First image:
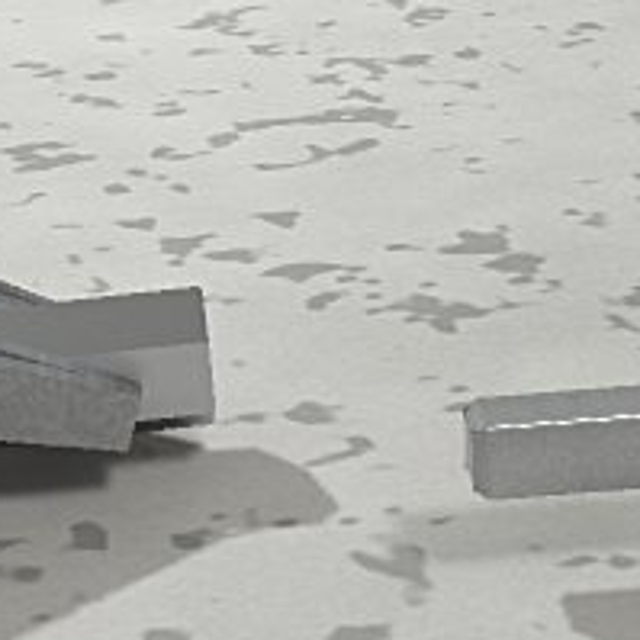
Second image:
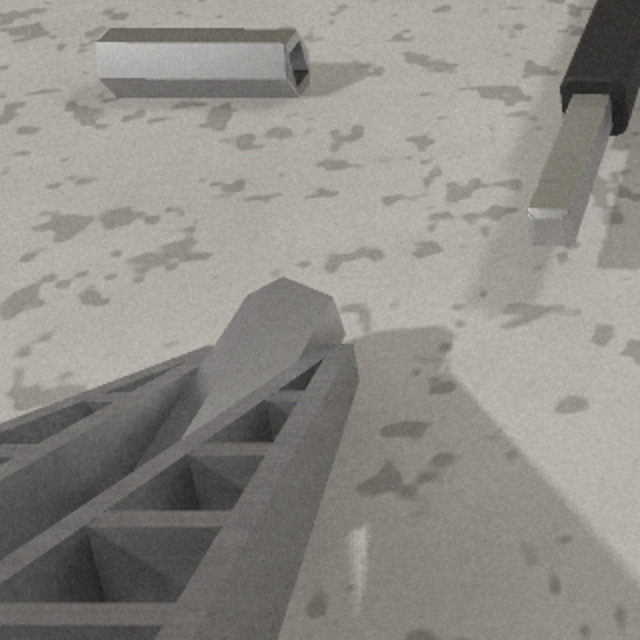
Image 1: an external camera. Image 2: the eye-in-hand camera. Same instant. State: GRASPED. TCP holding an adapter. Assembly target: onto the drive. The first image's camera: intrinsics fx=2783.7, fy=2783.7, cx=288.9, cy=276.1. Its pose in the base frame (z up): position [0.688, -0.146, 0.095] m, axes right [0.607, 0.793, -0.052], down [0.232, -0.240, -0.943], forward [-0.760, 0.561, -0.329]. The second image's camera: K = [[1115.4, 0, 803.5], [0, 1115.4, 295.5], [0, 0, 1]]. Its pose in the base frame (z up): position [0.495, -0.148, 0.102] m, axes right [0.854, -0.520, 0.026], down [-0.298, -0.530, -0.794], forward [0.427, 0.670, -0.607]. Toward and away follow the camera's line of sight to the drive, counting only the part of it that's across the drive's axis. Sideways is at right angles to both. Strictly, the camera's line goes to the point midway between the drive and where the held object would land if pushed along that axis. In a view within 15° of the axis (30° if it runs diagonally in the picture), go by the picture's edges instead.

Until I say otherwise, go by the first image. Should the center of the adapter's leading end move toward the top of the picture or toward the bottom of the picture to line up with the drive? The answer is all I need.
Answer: down
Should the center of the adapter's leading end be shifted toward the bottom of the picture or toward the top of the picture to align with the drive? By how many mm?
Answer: down, 9.5 mm
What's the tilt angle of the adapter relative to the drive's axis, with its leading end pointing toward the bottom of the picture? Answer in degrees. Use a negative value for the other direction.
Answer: -2
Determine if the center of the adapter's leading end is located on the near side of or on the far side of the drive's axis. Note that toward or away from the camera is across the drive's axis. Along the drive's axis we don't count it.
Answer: far side
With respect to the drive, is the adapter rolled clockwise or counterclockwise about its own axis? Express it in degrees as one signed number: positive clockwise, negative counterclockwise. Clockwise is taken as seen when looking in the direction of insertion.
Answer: -31
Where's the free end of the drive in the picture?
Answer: [468, 450]
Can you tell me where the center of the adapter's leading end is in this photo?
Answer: [209, 355]
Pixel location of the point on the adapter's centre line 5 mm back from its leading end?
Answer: [152, 361]
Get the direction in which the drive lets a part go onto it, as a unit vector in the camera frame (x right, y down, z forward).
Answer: [0.99, -0.08, 0.06]
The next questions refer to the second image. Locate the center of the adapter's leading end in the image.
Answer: [298, 313]
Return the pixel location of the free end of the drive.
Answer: [549, 231]
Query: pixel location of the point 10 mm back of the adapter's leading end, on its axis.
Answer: [267, 365]
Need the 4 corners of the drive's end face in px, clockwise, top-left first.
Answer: [528, 215], [565, 216], [569, 247], [533, 245]
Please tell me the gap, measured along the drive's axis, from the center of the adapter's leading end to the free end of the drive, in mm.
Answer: 18.6 mm
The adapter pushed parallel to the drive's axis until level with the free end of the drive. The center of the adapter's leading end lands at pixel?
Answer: [347, 233]
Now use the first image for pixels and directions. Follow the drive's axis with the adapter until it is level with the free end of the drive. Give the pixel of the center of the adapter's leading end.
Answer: [419, 338]
